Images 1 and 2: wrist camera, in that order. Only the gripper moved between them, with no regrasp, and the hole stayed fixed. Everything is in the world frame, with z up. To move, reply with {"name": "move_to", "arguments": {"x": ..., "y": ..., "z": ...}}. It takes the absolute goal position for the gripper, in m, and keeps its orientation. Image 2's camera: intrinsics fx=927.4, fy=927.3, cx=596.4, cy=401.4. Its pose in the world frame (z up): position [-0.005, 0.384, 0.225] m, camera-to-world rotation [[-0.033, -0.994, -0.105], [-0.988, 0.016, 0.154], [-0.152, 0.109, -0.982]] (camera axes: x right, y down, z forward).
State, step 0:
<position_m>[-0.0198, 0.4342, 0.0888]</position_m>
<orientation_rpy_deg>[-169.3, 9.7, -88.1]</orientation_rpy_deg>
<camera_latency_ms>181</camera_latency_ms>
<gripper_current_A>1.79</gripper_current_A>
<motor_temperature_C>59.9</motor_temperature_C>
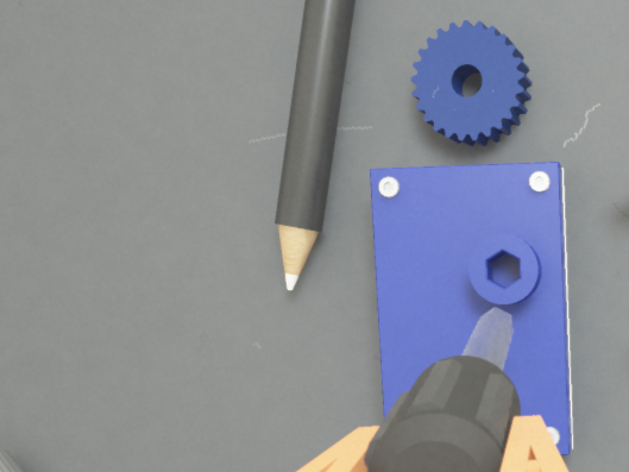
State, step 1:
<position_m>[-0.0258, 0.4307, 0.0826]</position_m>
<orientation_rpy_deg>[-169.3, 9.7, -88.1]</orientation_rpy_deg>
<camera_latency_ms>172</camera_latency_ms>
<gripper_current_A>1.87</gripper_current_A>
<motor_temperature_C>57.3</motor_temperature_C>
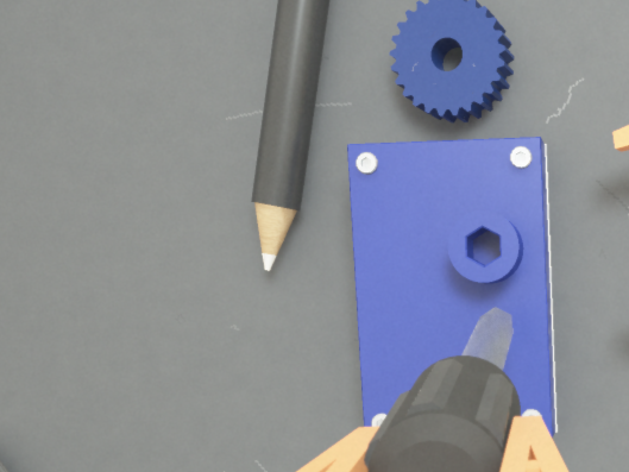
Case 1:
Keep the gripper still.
{"name": "move_to", "arguments": {"x": -0.0258, "y": 0.4307, "z": 0.0826}}

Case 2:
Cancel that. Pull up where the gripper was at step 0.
[-0.0198, 0.4342, 0.0888]

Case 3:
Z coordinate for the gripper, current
0.0826
